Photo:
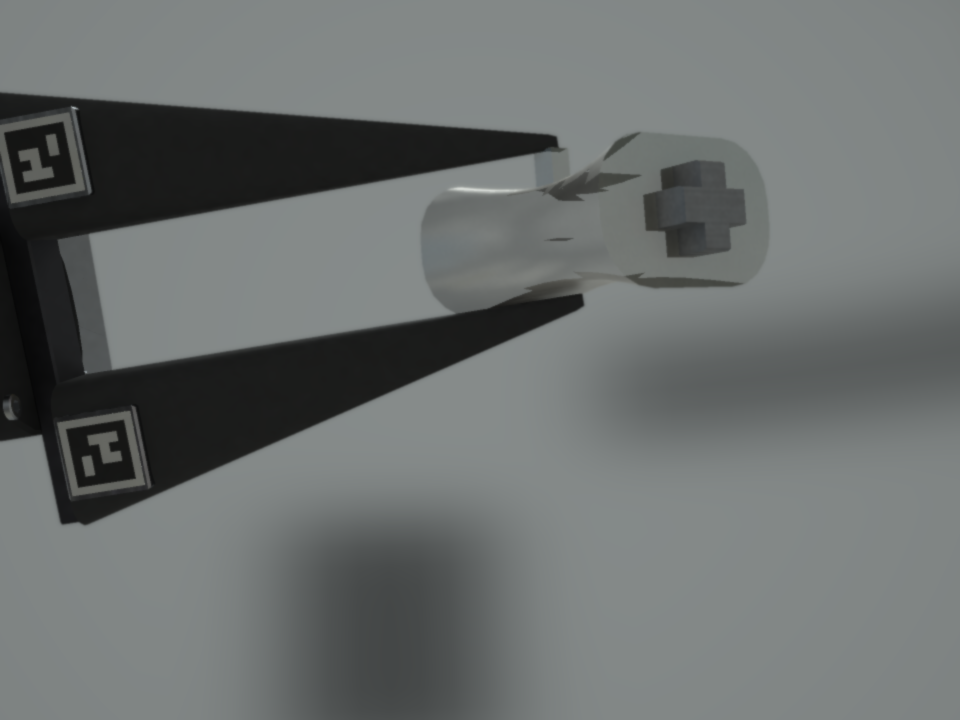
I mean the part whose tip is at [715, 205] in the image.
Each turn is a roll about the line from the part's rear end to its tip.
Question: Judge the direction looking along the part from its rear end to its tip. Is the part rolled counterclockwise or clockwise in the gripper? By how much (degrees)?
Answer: Counterclockwise, 9 degrees
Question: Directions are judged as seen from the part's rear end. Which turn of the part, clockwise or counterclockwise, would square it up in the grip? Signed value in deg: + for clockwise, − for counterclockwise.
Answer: 9
